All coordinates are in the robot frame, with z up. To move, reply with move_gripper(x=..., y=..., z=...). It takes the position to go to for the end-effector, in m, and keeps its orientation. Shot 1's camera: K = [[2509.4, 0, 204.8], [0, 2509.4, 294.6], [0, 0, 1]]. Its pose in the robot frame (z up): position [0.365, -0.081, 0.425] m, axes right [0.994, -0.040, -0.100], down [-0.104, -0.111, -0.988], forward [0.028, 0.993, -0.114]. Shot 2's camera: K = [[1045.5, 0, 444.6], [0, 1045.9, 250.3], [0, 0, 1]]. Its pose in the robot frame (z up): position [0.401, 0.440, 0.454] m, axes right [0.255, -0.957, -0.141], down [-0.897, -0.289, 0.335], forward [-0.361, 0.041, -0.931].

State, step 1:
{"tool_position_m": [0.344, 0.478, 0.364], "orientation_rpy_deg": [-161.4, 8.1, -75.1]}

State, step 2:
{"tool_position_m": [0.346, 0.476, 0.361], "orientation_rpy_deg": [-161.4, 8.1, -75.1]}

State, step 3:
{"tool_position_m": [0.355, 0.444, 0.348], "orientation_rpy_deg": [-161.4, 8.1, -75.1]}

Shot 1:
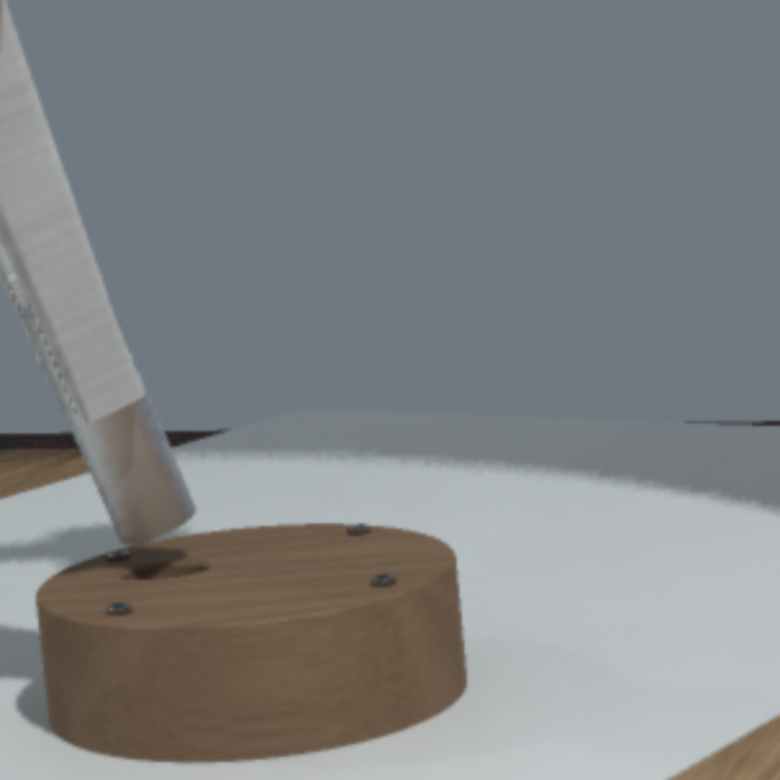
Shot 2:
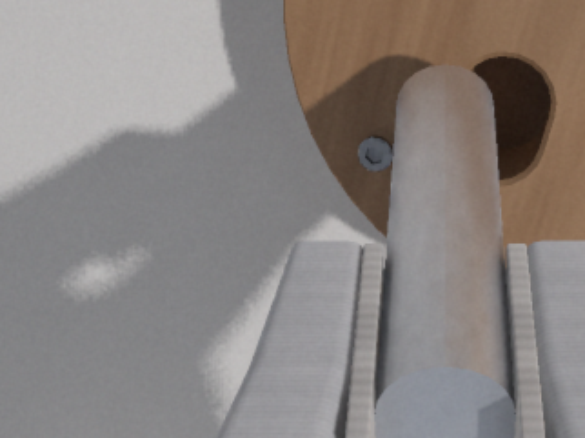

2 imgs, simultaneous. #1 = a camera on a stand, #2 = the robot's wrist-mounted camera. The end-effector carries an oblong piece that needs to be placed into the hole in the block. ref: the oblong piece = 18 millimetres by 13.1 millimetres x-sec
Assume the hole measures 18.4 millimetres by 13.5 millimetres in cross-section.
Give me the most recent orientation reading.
[-161.4, 8.1, -75.1]
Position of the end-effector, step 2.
[0.346, 0.476, 0.361]
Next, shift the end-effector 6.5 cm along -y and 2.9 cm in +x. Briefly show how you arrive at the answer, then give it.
Now at [0.355, 0.444, 0.348]
Move by [0.029, -0.065, 0.000]
x: 0.355 + 0.029 = 0.384
y: 0.444 - 0.065 = 0.379
z: 0.348 + 0.000 = 0.348
So: move_gripper(x=0.384, y=0.379, z=0.348)
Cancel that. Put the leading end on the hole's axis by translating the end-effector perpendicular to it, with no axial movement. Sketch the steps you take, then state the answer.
Now at [0.355, 0.444, 0.348]
Move by [0.000, -0.007, 0.000]
x: 0.355 + 0.000 = 0.355
y: 0.444 - 0.007 = 0.437
z: 0.348 + 0.000 = 0.348
So: move_gripper(x=0.355, y=0.437, z=0.348)
